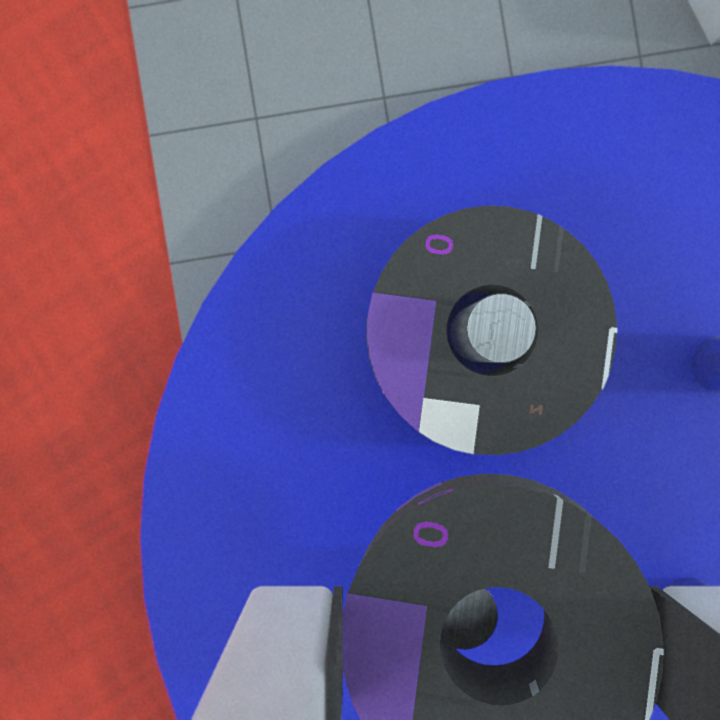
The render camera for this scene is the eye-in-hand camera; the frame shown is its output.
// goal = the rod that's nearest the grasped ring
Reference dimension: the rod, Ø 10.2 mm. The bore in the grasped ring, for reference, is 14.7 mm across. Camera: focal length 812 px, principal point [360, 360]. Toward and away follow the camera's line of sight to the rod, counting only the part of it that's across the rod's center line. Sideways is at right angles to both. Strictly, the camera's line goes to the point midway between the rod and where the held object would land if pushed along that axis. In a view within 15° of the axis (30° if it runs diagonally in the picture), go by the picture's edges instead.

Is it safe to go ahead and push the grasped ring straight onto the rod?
No. Tilt the grasped ring's rear end 4.7° right and 4.2° to the far side, pivoting on its leading end. Shift the grasped ring 4 mm left. Then push it straight on.
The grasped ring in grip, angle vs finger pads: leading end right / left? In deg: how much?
6.0° right
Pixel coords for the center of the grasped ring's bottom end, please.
[491, 613]
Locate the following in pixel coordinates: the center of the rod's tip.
[464, 615]
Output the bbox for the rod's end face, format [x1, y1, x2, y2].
[430, 582, 498, 649]
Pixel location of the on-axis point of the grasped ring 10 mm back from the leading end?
[496, 634]
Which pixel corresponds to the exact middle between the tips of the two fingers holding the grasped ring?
[495, 640]
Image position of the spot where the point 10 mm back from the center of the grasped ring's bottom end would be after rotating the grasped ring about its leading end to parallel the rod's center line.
[504, 637]
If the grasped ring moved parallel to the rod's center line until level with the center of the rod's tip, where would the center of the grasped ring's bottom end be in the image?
[486, 602]
